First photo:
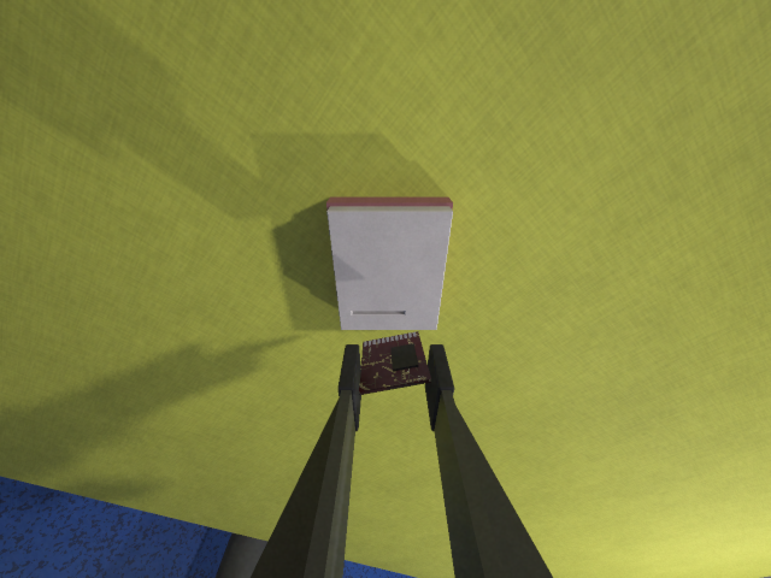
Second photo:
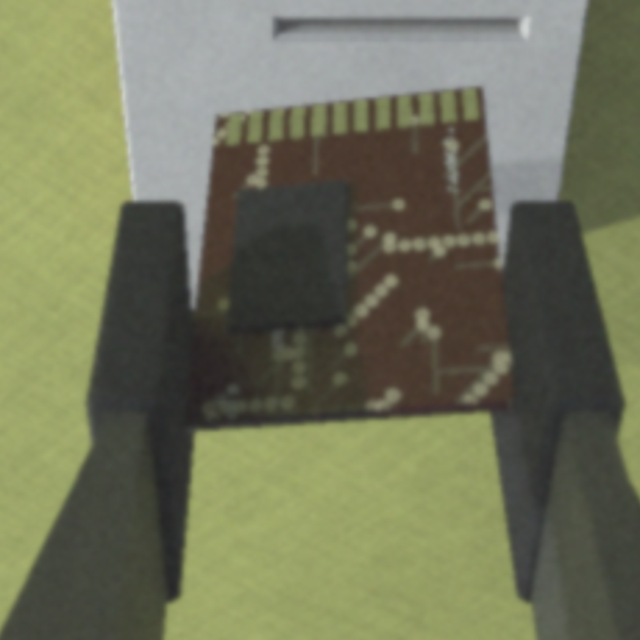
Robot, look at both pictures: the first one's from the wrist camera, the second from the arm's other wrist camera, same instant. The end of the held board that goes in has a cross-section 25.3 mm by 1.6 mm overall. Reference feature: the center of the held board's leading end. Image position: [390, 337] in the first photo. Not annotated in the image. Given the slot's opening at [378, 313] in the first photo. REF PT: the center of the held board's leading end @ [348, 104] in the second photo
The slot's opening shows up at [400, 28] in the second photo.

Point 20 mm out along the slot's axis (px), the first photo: [377, 342]
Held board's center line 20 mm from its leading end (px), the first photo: [393, 367]
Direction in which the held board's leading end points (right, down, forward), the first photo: [-0.03, -0.39, 0.92]
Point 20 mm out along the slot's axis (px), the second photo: [415, 160]
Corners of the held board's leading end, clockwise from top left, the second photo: [215, 112], [482, 83], [484, 95], [219, 123]
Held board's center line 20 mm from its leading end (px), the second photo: [347, 293]
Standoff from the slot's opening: 15 mm
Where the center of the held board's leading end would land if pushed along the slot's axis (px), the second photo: [344, 11]
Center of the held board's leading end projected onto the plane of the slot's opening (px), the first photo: [390, 316]

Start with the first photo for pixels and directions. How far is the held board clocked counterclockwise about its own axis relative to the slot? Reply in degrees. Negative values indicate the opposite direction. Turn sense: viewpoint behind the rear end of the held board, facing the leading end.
+11

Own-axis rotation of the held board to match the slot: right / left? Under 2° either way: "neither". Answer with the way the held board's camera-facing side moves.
Right

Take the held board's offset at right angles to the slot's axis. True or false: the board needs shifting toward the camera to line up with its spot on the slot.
True

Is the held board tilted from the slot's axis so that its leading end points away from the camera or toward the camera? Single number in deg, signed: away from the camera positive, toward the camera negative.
+10

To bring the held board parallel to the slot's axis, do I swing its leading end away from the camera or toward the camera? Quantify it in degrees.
10° toward

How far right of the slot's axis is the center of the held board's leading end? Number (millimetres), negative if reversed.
+6

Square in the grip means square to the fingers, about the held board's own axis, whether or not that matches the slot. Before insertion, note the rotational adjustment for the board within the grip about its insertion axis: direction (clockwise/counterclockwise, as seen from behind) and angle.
Clockwise, 11°
